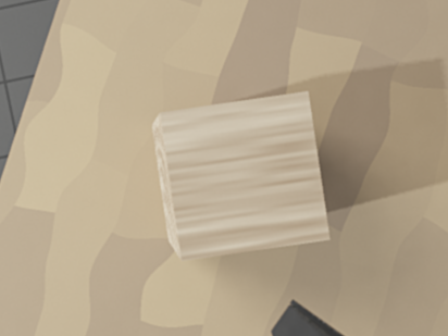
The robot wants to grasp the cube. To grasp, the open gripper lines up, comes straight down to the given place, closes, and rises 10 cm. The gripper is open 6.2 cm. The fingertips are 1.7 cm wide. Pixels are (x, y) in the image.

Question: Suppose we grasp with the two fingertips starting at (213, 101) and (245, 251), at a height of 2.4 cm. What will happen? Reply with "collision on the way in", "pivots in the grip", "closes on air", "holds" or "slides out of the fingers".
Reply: holds
